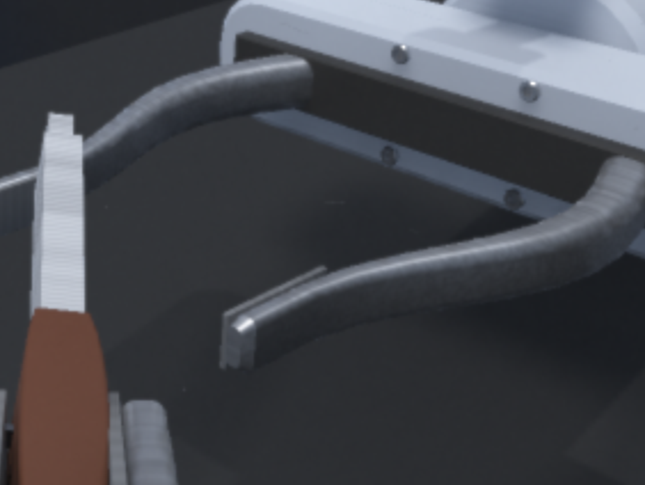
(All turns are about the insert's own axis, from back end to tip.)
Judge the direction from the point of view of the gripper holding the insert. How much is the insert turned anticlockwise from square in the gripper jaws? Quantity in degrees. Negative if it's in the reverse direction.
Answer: -8
